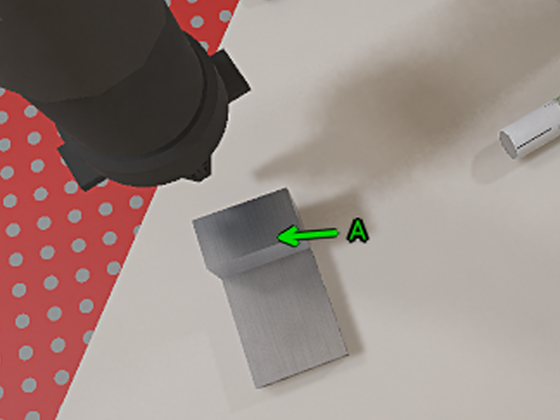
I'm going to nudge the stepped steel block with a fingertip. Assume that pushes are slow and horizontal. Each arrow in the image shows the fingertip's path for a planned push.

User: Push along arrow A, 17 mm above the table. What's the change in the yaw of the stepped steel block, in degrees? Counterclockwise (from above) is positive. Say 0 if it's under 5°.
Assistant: 22
